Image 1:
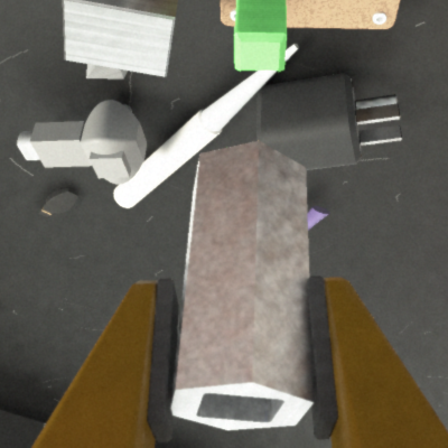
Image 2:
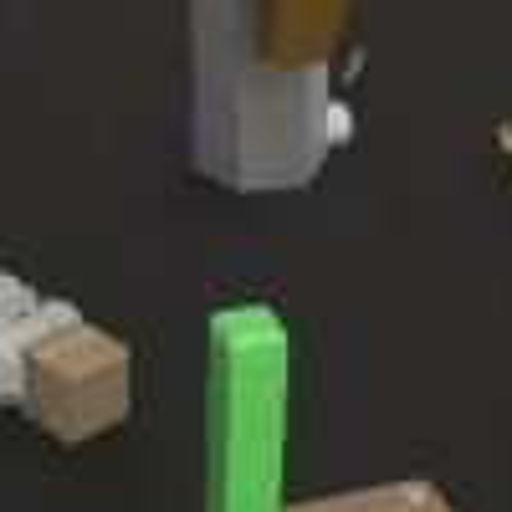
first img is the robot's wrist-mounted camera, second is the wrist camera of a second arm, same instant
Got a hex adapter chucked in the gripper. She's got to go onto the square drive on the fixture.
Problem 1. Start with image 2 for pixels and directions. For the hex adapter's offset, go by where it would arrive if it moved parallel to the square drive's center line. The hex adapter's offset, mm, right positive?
0.9 mm
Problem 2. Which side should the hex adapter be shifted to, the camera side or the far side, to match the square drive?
The far side, 1.1 mm.
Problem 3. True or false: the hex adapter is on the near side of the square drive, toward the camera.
True
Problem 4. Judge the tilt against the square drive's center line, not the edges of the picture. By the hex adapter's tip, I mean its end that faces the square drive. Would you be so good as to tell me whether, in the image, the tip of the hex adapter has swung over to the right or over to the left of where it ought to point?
It has swung 2° over to the right.
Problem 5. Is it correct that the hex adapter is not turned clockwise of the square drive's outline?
No
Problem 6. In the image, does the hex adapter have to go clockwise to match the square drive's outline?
No.
